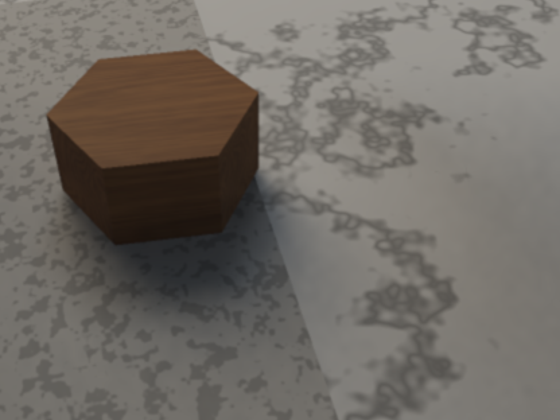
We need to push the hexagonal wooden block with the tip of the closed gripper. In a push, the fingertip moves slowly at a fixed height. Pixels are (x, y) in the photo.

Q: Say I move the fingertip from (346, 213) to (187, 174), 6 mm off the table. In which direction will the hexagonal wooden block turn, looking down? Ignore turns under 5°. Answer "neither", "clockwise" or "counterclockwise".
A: neither

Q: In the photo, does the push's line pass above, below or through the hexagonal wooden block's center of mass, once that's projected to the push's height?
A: Through it

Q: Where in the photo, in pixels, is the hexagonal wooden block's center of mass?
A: (157, 142)
